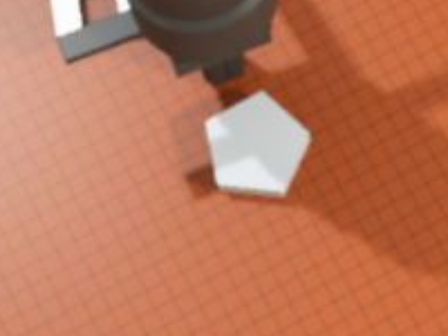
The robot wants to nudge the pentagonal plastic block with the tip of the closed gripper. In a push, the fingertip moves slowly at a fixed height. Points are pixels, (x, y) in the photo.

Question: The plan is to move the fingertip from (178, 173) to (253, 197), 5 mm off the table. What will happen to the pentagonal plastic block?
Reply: It slides, and turns counterclockwise by about 45° (seen from above).
